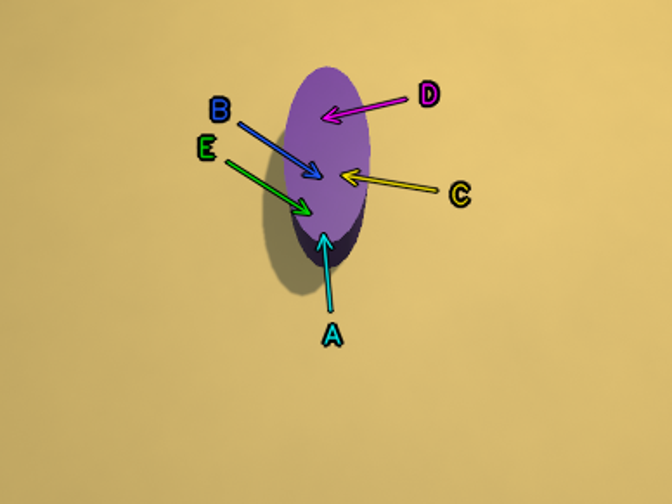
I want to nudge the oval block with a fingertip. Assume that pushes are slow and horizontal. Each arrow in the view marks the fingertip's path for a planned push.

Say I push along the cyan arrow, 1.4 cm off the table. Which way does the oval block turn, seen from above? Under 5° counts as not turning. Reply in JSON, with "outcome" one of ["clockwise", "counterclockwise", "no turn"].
{"outcome": "no turn"}
